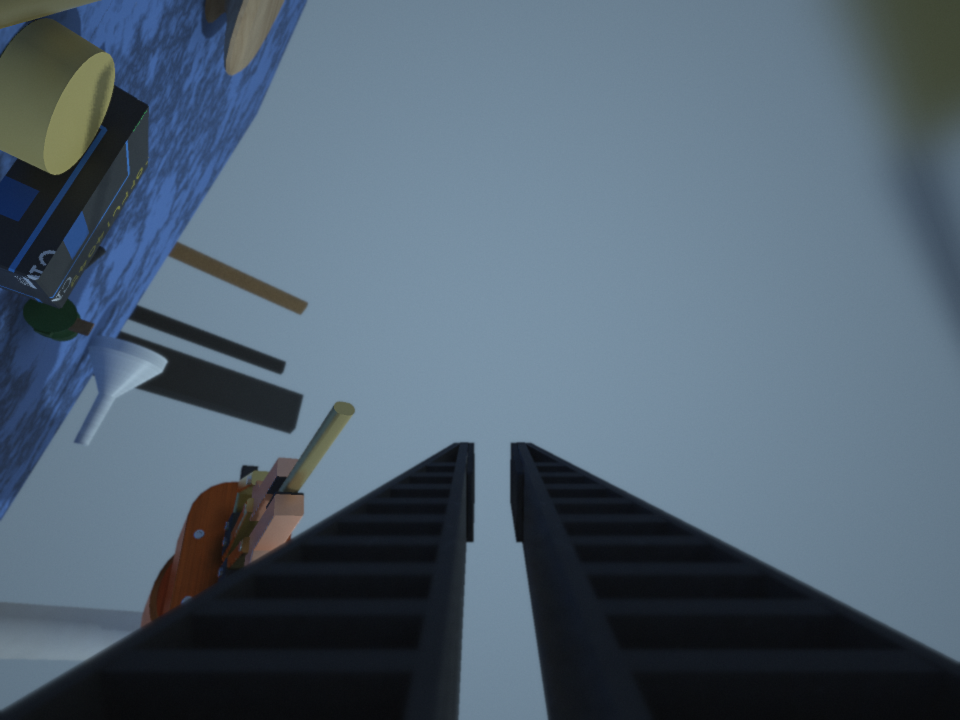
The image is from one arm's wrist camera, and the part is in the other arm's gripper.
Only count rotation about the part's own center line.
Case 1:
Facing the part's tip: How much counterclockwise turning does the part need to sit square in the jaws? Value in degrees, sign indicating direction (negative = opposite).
2
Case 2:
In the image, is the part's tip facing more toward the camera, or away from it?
Toward
